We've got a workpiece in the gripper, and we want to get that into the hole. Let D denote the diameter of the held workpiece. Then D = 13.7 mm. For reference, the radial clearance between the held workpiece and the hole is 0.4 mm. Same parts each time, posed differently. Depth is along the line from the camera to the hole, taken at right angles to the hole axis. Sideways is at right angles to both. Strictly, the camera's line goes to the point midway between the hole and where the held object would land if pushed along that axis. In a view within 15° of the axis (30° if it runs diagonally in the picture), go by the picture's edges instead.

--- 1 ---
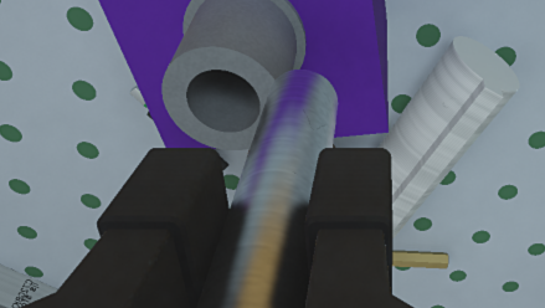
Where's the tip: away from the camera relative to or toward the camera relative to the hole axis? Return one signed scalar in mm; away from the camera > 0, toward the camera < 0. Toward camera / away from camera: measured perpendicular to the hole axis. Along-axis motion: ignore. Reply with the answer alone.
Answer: -6.0

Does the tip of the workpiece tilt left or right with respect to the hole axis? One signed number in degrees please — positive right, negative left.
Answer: 2.0

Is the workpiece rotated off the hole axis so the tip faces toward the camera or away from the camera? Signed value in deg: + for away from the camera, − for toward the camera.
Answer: 4.8

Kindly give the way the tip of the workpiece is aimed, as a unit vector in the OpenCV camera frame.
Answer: [0.00, -0.64, 0.77]

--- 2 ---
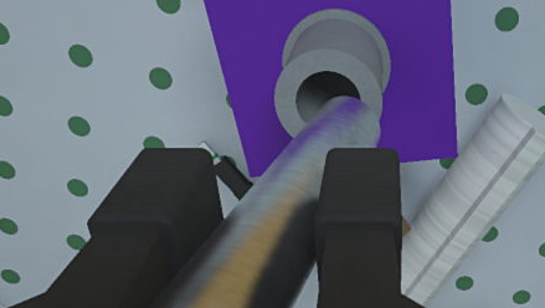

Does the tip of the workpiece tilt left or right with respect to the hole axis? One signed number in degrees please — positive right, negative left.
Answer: 11.0

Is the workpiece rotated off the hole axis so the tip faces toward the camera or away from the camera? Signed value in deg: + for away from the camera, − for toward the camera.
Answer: 0.4

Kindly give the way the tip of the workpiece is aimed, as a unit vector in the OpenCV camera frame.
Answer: [0.18, -0.50, 0.85]

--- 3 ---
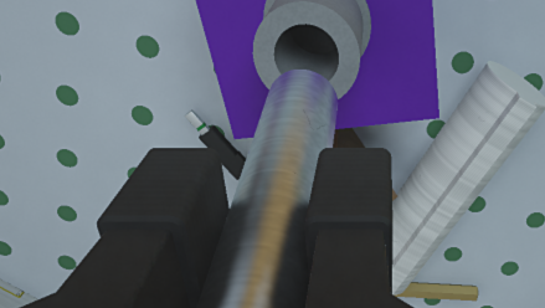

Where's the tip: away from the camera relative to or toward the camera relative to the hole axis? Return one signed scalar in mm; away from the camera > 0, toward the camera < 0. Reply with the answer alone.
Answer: 1.9

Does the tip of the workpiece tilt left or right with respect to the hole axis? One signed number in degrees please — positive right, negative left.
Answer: -1.7

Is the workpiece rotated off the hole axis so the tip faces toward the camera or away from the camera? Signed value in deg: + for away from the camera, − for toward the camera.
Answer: -4.8

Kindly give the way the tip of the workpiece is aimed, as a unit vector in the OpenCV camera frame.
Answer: [0.00, -0.64, 0.77]

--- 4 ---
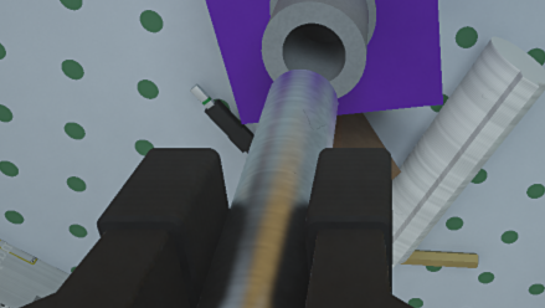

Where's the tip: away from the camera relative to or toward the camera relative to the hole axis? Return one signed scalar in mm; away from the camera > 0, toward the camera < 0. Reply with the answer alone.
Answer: 0.0

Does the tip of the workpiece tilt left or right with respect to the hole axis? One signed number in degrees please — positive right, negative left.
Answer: 0.0

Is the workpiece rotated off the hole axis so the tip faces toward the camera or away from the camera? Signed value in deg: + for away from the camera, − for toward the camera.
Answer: 0.0

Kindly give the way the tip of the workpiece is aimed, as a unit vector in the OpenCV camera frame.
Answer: [0.00, -0.64, 0.77]
